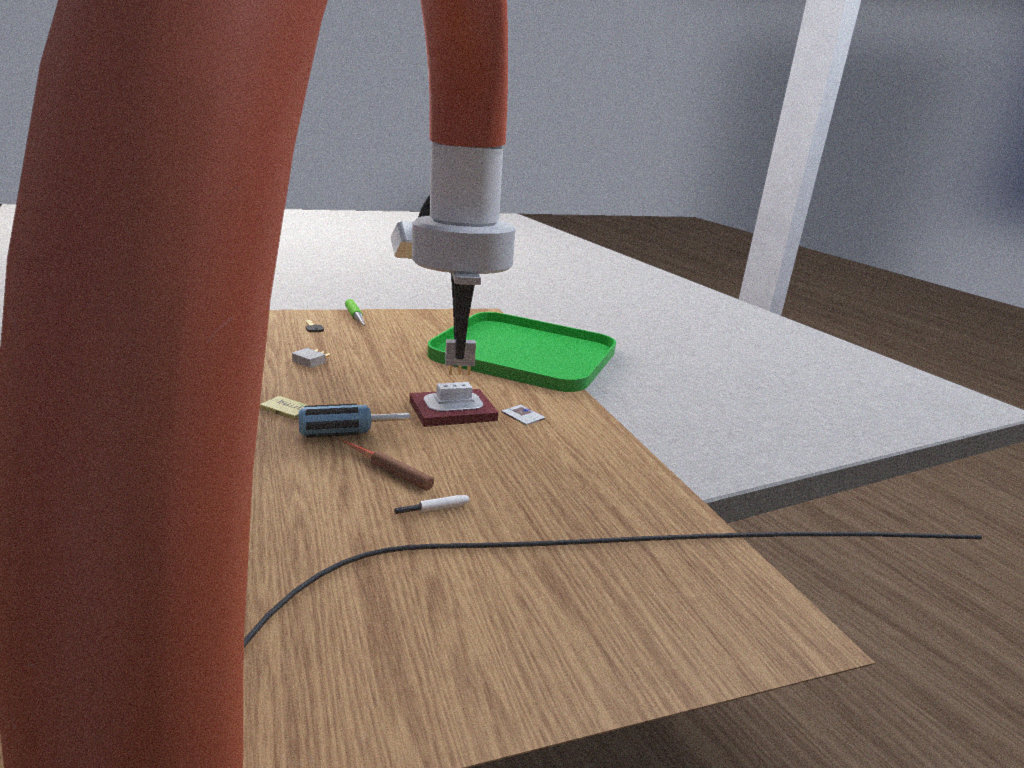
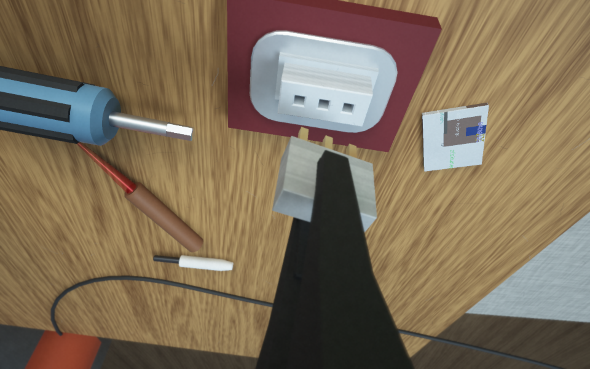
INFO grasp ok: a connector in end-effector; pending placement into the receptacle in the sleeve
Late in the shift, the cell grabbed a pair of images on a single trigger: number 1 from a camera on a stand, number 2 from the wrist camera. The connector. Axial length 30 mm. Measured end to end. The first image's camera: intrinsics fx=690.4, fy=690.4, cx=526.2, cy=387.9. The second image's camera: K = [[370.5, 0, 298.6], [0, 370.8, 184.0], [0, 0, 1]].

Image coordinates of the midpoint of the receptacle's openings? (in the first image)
(454, 385)

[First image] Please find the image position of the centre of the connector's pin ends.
(459, 374)

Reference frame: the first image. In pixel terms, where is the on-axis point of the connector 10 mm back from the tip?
(460, 363)

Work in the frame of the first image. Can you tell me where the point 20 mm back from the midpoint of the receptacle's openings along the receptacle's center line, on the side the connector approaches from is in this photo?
(456, 364)

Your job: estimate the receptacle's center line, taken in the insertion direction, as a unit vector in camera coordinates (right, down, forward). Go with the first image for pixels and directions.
[-0.10, 0.92, 0.38]

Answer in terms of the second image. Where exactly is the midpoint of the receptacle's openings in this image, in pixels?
(323, 104)

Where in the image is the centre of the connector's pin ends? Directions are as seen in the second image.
(327, 139)

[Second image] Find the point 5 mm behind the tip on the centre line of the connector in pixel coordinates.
(327, 149)

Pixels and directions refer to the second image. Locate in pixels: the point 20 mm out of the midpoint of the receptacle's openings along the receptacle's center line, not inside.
(321, 146)

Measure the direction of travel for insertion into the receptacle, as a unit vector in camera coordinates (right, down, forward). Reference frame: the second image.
[0.08, -0.74, 0.67]

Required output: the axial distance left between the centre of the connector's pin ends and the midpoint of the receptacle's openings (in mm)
11.8 mm

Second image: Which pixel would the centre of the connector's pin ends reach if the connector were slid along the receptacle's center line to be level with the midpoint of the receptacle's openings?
(328, 115)

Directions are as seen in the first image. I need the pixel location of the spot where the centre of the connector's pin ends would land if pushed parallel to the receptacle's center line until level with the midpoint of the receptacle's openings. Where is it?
(458, 387)

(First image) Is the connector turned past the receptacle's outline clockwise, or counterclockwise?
clockwise

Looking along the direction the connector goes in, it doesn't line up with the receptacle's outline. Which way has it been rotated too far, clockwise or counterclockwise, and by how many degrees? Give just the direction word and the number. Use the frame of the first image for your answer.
clockwise 12

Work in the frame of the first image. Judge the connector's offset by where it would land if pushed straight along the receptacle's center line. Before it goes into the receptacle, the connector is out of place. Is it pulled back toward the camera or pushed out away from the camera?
Pulled back

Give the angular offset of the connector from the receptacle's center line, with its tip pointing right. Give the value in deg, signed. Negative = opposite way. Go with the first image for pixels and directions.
+1

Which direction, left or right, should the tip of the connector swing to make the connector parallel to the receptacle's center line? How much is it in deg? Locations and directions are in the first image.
Left, 1 deg

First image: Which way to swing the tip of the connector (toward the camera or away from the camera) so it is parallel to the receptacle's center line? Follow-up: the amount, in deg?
Away, 2 deg
